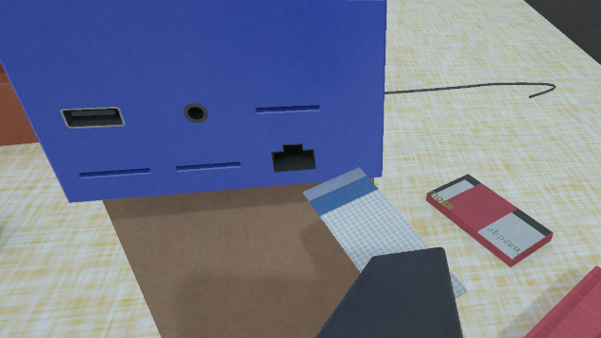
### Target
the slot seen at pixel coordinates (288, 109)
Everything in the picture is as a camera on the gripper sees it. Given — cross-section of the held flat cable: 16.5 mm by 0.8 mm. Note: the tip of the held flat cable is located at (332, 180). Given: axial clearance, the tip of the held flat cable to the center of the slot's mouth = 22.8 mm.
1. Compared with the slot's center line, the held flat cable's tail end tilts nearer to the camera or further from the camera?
Further

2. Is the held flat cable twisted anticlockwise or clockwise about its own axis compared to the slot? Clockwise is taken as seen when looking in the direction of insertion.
Anticlockwise

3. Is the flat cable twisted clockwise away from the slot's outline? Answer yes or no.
No

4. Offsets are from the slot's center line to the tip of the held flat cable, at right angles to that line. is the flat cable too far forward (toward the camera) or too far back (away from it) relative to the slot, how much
too far back, 10 mm

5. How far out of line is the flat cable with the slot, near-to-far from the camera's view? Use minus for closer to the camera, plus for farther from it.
+10 mm

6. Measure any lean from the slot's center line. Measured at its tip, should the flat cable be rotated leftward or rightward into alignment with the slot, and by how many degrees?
Rightward, 21°

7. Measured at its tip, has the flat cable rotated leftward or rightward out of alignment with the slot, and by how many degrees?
Leftward, 21°

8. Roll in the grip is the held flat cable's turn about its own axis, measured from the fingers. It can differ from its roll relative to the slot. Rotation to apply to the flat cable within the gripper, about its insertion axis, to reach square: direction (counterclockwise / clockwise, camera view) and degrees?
counterclockwise, 2°

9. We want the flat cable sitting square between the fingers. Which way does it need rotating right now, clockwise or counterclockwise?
It needs rotating counterclockwise, by 2°.

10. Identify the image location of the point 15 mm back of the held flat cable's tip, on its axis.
(359, 214)

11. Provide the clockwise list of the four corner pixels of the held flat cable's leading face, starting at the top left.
(302, 191), (359, 167), (359, 169), (303, 194)

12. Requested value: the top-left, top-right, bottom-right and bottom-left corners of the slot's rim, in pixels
(256, 108), (319, 105), (319, 110), (256, 112)

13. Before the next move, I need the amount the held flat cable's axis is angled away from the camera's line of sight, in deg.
46

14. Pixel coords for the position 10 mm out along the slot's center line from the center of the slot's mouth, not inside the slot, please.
(289, 127)

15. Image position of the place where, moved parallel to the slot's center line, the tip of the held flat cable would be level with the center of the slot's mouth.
(324, 135)

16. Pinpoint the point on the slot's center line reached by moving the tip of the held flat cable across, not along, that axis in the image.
(291, 153)

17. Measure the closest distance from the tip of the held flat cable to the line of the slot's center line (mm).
13
